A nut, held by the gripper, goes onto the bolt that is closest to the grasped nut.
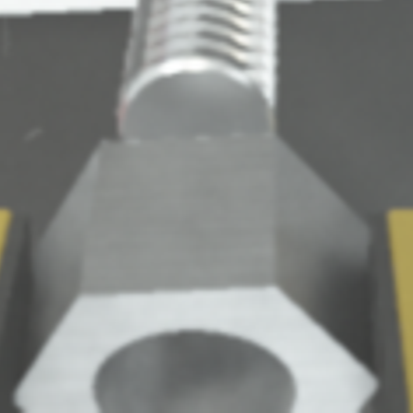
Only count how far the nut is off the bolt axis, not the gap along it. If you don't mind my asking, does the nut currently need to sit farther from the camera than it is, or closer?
closer

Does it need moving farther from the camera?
No.

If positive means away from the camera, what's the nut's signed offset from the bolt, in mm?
+1 mm

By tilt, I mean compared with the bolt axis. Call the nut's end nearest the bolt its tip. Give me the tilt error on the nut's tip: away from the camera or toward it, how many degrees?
Toward the camera, 10°

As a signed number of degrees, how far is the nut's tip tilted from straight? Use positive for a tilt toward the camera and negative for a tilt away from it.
+10°

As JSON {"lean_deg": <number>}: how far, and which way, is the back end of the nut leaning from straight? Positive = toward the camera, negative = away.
{"lean_deg": -10}

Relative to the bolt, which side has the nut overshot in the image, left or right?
Right
